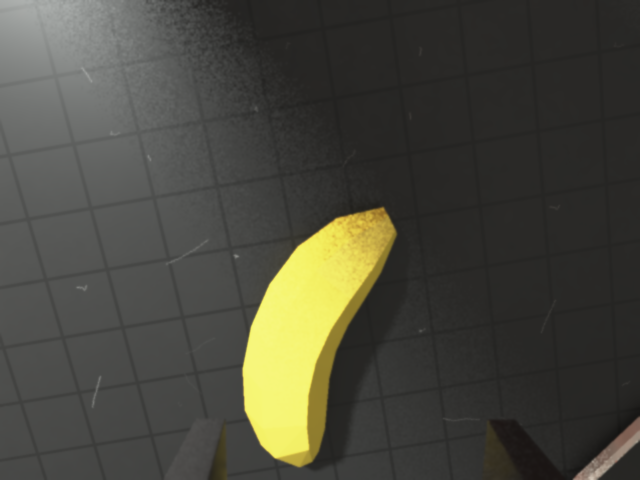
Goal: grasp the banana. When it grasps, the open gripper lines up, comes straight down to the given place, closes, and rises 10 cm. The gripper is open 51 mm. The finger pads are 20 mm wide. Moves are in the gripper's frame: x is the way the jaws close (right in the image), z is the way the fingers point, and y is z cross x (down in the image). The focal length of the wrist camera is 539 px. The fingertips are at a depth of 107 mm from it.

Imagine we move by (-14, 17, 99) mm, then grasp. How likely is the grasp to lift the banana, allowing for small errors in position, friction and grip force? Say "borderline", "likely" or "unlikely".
likely
